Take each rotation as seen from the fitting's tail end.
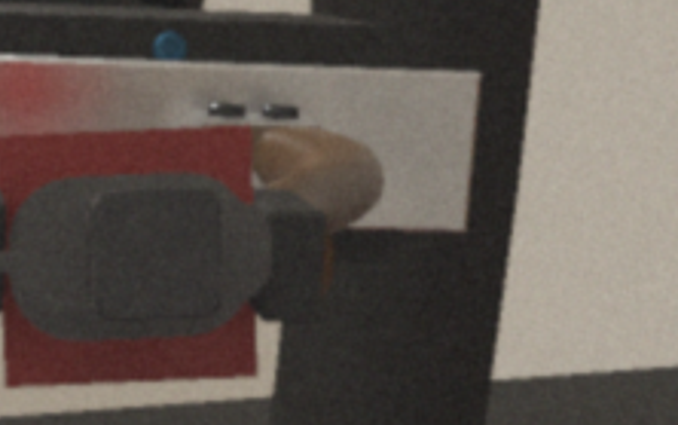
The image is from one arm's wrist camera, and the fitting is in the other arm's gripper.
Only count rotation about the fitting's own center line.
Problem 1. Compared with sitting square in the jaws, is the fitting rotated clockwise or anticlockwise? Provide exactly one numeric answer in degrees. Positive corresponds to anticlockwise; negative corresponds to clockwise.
-4
